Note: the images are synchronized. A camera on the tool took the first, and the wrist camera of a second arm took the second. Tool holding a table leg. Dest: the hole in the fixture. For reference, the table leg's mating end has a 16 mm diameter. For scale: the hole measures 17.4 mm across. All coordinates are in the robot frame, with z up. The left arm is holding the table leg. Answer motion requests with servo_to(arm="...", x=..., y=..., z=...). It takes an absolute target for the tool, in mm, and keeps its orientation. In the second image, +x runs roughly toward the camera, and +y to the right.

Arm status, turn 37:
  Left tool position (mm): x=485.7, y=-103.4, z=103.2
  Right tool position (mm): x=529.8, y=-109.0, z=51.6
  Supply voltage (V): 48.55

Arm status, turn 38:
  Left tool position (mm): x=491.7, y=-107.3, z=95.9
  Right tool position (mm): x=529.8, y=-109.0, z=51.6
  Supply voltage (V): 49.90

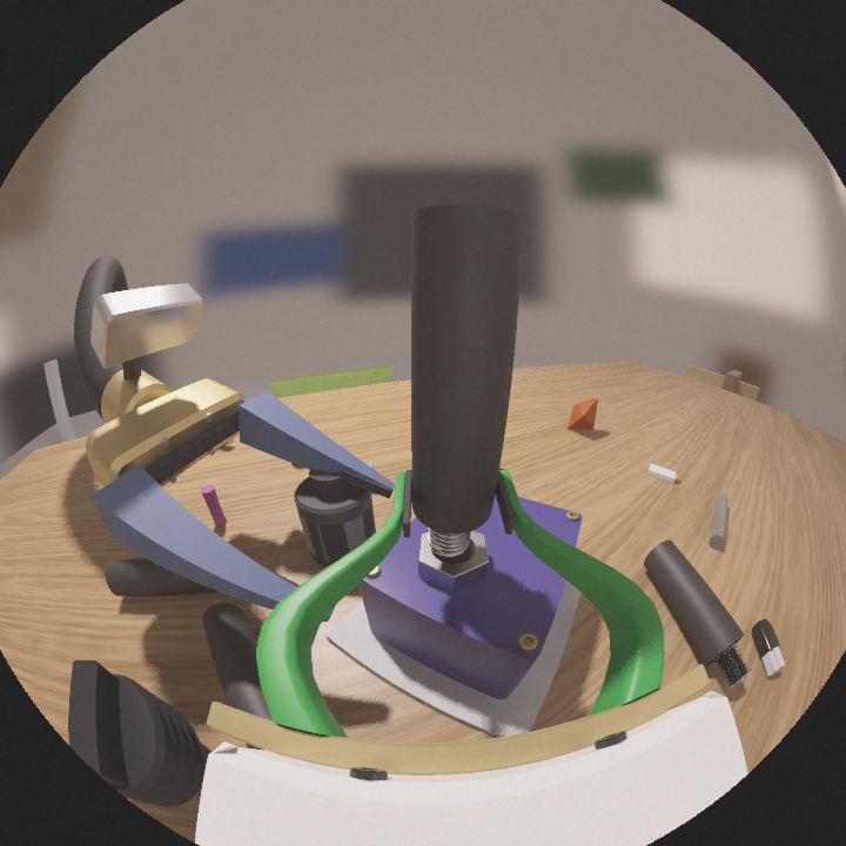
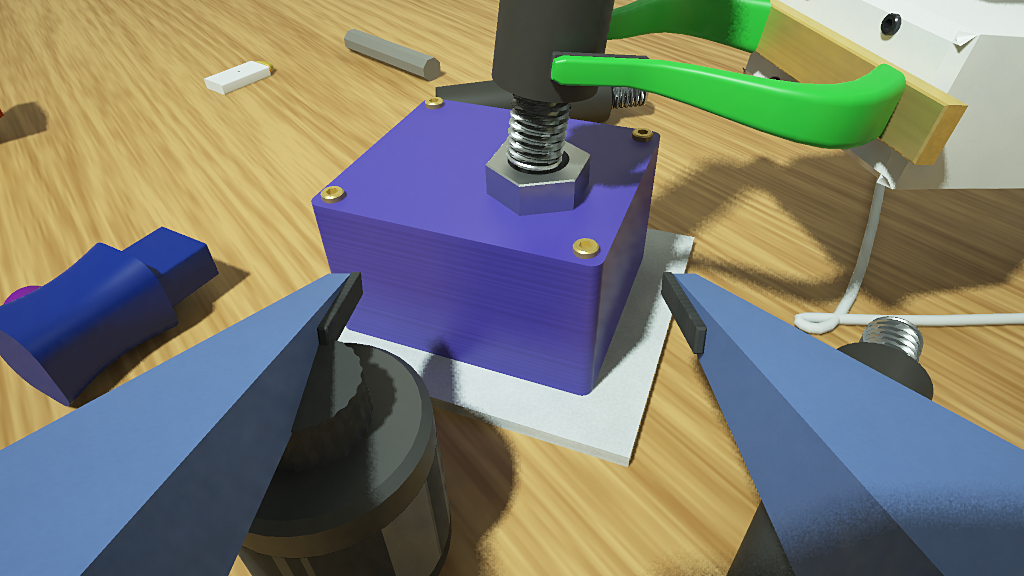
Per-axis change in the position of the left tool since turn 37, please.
x=6.0, y=-3.9, z=-7.3
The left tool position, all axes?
x=491.7, y=-107.3, z=95.9
